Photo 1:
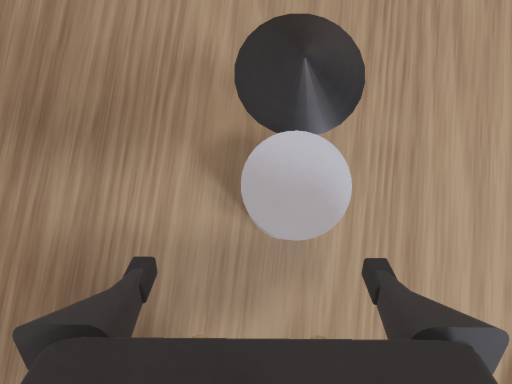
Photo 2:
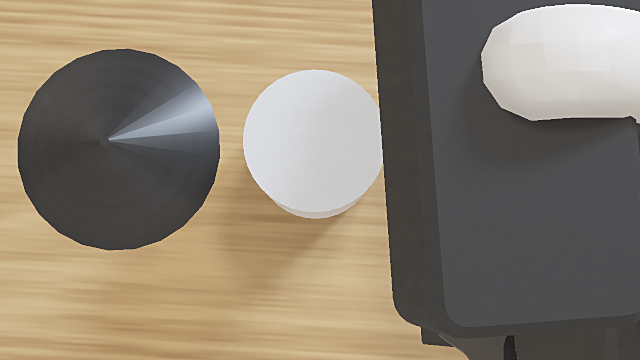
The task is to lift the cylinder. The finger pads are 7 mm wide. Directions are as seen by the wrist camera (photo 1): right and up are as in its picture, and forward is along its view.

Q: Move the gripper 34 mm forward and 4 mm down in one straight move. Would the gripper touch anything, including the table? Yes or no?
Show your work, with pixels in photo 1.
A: Path of the gripper's tip: (259, 265) to (259, 260)
Height above the table: 58 mm to 24 mm
Nothing is in the way.
Answer: No

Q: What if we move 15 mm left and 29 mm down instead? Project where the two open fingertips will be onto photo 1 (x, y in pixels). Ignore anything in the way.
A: (121, 331) and (327, 333)

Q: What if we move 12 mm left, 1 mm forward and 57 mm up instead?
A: (130, 134) and (334, 134)

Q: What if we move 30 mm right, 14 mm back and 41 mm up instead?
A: (223, 169) and (450, 169)

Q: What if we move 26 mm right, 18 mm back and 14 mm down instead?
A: (210, 311) and (443, 313)

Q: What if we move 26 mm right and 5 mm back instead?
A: (215, 267) and (428, 269)

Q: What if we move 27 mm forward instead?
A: (171, 254) and (346, 255)

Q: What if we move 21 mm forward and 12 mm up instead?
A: (169, 232) and (349, 233)
